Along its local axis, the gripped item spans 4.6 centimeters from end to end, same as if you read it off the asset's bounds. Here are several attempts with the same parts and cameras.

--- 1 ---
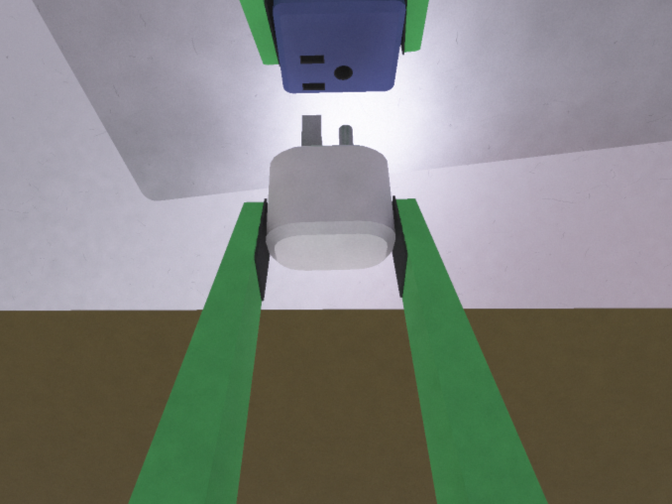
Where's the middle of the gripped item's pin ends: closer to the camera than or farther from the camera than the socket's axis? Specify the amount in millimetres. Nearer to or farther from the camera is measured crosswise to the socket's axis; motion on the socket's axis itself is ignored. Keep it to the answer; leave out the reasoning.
0 mm

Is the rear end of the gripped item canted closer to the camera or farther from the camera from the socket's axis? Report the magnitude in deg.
0°

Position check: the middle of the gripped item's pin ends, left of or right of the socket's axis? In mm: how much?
0 mm

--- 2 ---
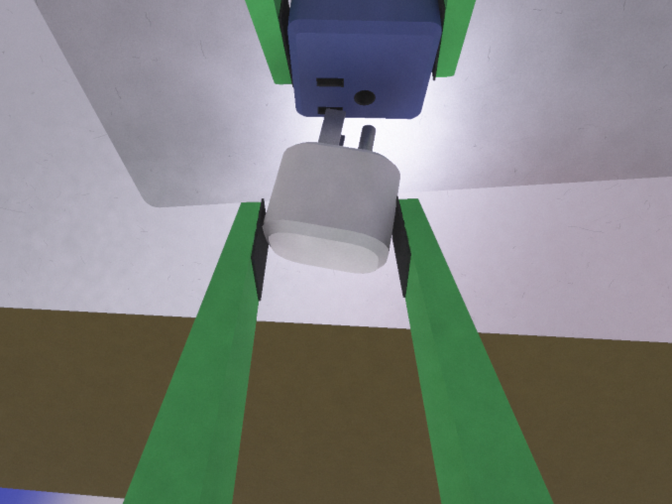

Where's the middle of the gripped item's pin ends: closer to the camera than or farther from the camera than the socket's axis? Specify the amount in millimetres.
Farther, 7 mm

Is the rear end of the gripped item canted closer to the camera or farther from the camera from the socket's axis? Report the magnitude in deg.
Farther, 3°

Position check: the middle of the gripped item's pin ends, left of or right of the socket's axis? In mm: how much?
Right, 2 mm

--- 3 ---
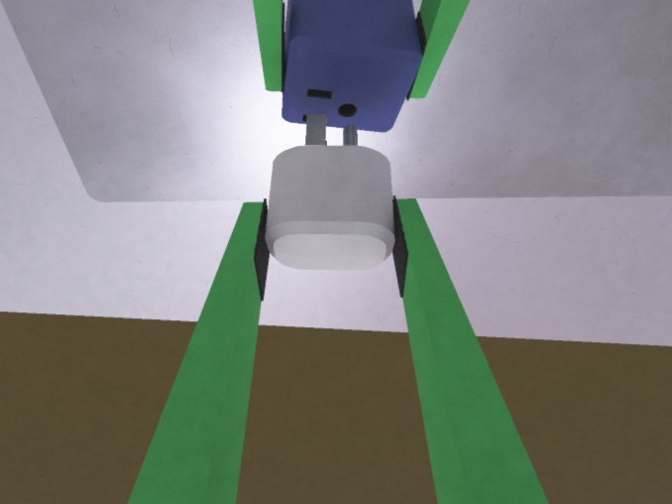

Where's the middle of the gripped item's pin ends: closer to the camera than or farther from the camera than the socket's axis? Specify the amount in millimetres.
Closer, 3 mm

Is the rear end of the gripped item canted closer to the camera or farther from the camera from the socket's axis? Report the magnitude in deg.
0°

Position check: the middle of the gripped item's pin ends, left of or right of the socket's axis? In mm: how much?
0 mm

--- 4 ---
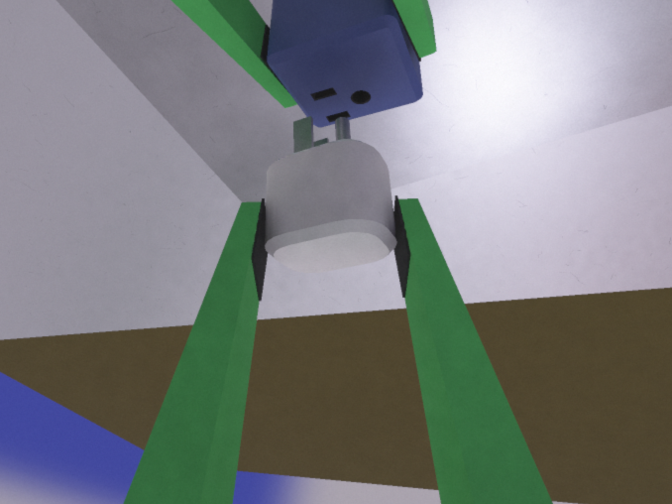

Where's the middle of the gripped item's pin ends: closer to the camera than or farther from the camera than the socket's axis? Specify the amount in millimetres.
Closer, 2 mm

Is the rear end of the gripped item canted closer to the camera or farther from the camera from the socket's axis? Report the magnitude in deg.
0°

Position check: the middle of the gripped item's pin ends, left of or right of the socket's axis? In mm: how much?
Left, 6 mm

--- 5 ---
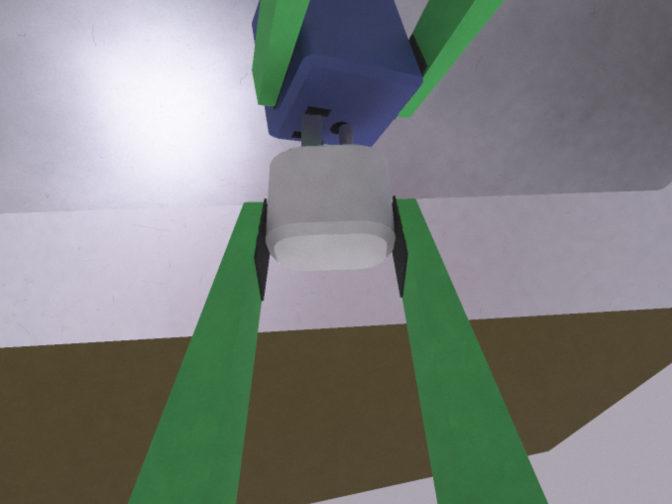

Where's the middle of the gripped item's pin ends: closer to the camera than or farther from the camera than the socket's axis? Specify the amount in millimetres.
Closer, 2 mm

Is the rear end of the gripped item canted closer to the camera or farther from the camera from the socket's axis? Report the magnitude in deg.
Closer, 5°

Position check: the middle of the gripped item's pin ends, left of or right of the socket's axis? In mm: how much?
Right, 1 mm

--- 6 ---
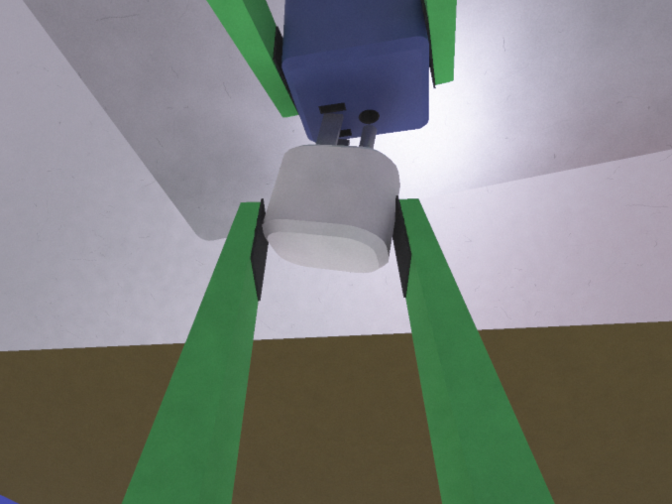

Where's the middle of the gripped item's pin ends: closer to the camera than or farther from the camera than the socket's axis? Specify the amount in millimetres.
Farther, 2 mm

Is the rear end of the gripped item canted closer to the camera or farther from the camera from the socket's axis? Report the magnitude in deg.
Farther, 1°

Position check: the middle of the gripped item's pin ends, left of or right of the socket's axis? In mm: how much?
0 mm

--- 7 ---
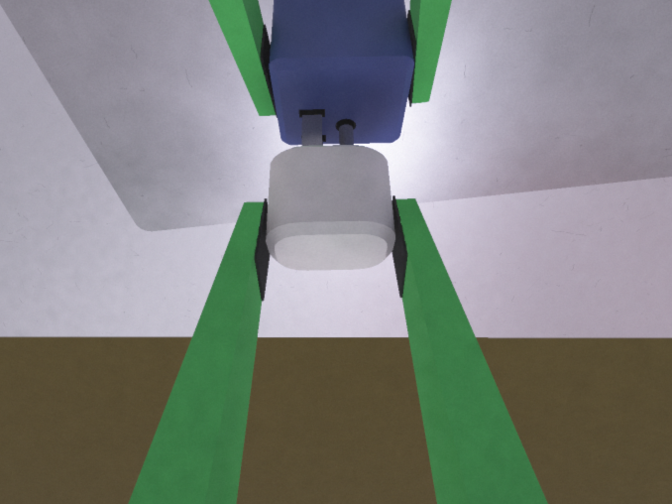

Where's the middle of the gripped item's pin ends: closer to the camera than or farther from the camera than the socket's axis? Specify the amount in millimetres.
0 mm

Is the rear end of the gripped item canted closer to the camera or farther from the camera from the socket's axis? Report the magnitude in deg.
0°

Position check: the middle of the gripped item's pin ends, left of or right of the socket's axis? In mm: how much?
0 mm

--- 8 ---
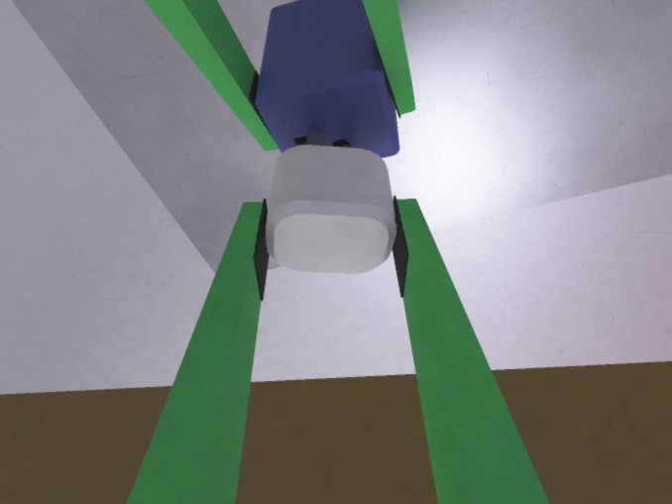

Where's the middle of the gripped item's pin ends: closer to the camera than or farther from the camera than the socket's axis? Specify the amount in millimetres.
Closer, 2 mm

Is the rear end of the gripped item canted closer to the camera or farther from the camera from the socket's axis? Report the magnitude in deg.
Closer, 10°

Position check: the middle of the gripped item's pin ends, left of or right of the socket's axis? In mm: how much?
Right, 2 mm
